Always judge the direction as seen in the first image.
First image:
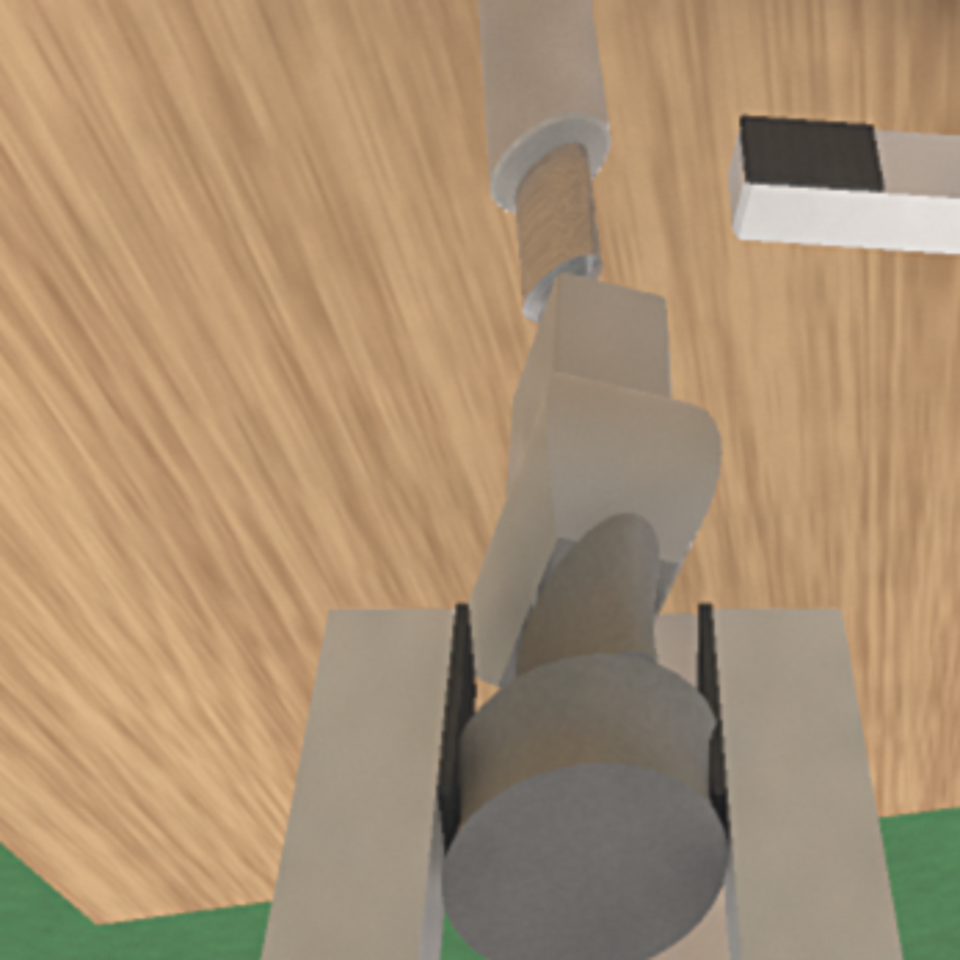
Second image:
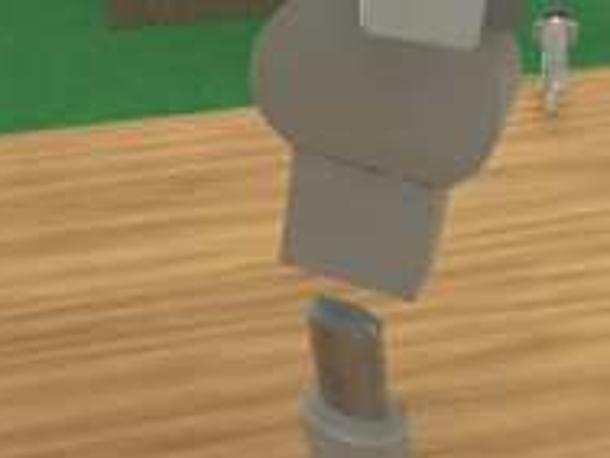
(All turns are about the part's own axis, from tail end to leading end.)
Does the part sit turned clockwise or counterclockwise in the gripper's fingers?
clockwise
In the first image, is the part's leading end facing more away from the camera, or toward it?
away
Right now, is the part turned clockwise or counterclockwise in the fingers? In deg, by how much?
clockwise, 18 degrees
